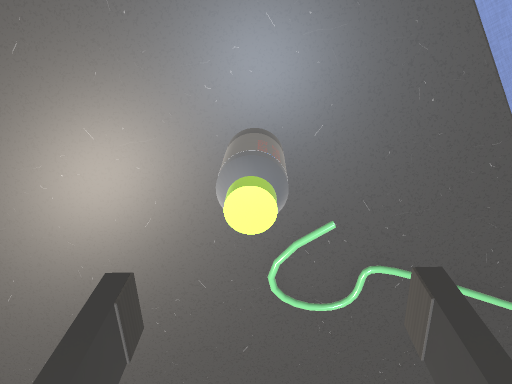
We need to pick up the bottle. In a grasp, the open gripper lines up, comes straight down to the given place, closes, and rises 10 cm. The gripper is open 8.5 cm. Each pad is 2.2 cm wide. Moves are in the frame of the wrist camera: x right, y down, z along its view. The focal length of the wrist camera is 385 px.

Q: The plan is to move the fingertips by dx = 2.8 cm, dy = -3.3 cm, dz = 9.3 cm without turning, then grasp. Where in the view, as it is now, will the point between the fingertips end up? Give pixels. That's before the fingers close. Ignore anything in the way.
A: (314, 193)

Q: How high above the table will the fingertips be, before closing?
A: 7.4 cm

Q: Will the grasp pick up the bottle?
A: No

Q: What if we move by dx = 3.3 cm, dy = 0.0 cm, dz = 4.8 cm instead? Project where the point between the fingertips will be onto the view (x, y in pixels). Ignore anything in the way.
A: (343, 268)

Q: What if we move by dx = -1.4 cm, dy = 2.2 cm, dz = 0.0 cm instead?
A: (227, 369)
